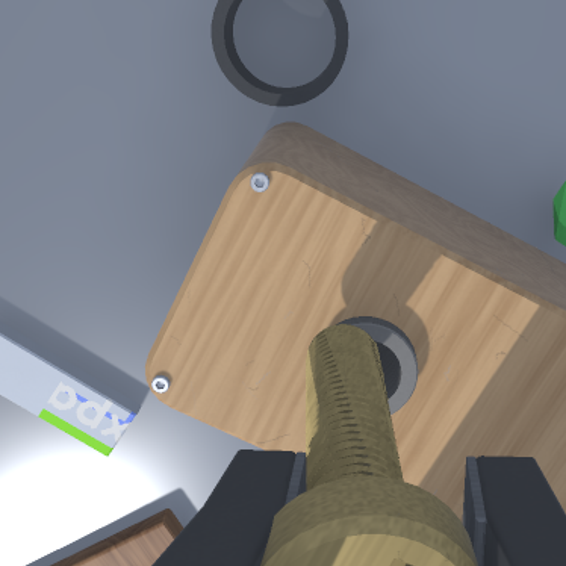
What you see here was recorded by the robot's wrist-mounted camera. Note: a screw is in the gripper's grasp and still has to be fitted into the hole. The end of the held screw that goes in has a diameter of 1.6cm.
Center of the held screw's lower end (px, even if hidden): (342, 356)
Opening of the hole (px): (364, 374)
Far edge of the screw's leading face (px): (342, 387)
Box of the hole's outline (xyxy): [328, 339, 401, 407]
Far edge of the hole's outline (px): (364, 407)
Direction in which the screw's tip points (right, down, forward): [-0.08, -0.35, 0.94]
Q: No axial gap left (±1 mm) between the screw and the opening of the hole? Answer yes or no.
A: No
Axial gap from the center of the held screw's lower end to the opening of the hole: 6.1 mm
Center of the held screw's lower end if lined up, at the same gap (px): (365, 384)
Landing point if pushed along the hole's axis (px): (342, 346)
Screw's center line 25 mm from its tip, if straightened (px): (341, 405)
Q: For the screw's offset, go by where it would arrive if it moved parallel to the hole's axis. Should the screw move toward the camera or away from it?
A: away
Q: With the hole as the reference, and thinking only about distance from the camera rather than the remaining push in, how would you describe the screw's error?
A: Closer to the camera than the target
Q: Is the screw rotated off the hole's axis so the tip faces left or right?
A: Left
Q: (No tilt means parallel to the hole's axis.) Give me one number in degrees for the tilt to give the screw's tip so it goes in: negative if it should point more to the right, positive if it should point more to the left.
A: -3°
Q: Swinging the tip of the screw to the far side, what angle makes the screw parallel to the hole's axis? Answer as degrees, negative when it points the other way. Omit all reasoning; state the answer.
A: 0
